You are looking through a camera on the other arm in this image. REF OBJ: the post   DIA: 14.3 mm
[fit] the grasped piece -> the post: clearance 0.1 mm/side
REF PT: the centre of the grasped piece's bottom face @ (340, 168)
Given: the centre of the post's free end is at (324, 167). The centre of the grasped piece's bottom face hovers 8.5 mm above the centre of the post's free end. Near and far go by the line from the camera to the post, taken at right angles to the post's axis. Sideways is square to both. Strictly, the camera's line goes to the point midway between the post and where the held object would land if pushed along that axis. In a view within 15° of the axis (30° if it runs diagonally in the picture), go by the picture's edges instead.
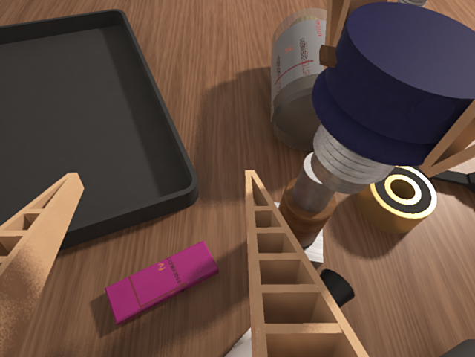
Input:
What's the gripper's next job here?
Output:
Tilt the grasped piece's tail end 3.4° left and 2.1° closer to the camera, pivoting on its bottom. Move the grasped piece 4 mm left and 5 mm farther from the camera. Then guide it straight on.

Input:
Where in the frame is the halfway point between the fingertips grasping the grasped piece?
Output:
(380, 112)

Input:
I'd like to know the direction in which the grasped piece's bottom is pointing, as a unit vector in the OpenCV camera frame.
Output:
[-0.12, 0.56, 0.82]

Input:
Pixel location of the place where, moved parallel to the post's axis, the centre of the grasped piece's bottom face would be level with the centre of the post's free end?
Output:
(331, 184)
